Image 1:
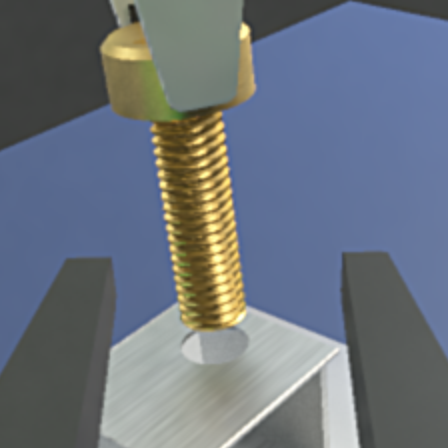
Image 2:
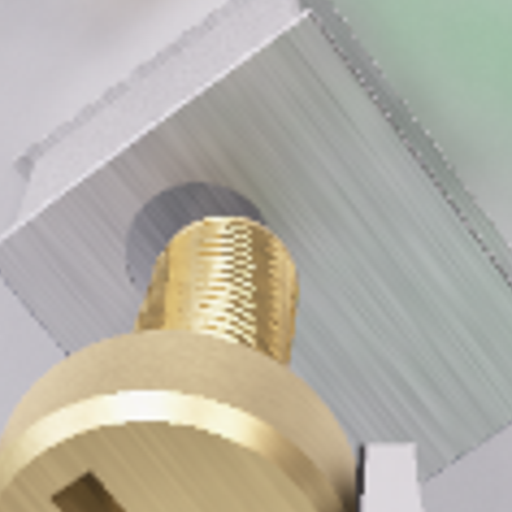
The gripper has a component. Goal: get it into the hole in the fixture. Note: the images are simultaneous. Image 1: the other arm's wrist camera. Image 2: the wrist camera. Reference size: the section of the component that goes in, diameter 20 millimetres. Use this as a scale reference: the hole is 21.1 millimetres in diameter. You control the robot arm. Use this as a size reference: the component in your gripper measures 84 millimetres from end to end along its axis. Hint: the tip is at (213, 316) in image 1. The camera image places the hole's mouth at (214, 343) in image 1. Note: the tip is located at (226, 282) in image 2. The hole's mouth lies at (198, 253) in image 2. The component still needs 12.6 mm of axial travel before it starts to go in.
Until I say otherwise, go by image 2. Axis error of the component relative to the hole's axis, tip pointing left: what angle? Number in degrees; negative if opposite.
-5

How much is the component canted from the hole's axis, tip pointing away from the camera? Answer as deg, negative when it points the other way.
0

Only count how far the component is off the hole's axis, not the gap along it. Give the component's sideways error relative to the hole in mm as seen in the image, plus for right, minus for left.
+4 mm

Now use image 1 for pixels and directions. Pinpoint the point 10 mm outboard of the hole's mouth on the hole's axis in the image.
(211, 316)

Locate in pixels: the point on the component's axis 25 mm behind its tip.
(203, 239)

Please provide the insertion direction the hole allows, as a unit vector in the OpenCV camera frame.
[0.08, 0.82, 0.57]

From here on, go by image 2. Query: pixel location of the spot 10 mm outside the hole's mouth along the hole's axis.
(198, 277)

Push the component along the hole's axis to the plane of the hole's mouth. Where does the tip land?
(225, 252)

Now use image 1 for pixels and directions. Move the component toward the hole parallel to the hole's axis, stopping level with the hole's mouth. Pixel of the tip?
(217, 350)

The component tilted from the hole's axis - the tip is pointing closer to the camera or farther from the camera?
closer
